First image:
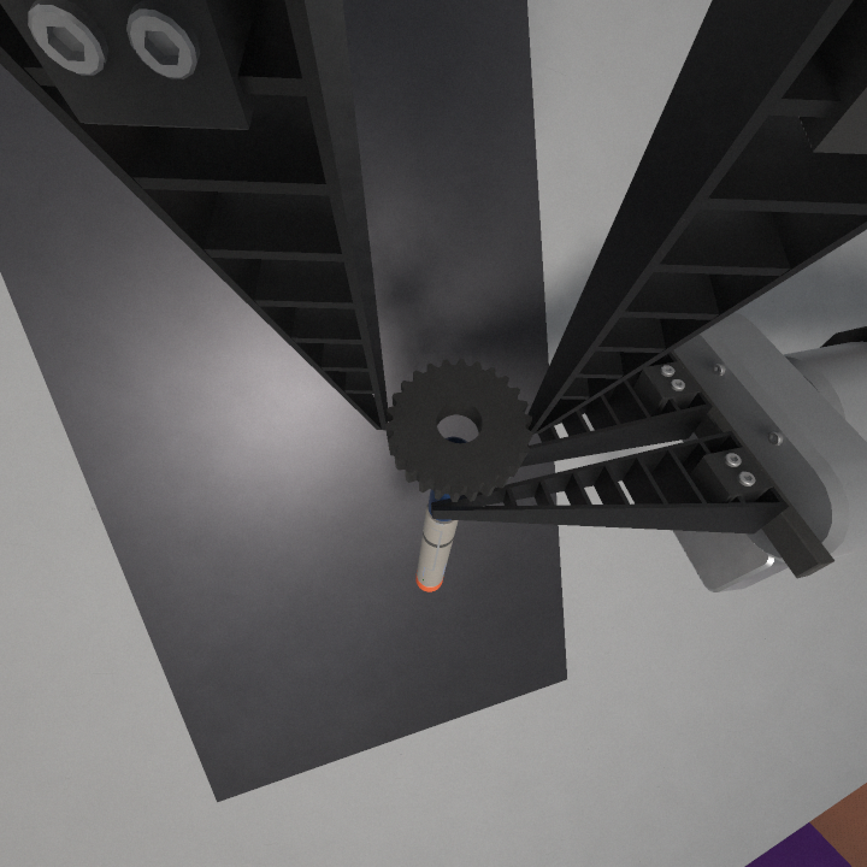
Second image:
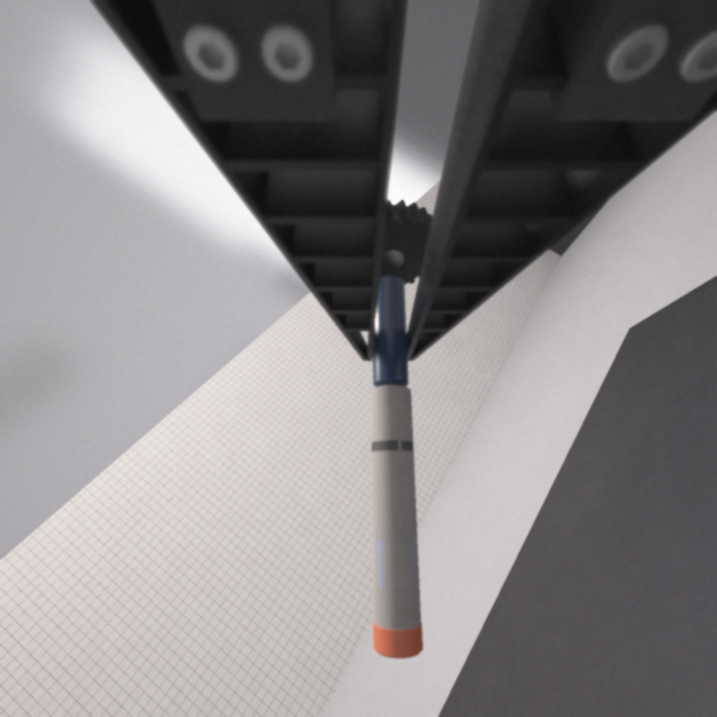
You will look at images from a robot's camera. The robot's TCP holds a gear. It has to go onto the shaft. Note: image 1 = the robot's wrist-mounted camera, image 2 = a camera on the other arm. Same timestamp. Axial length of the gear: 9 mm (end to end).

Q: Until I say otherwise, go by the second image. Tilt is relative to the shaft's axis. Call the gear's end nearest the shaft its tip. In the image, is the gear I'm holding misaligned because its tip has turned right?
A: Yes
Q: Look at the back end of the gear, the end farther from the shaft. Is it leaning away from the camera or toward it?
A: Away
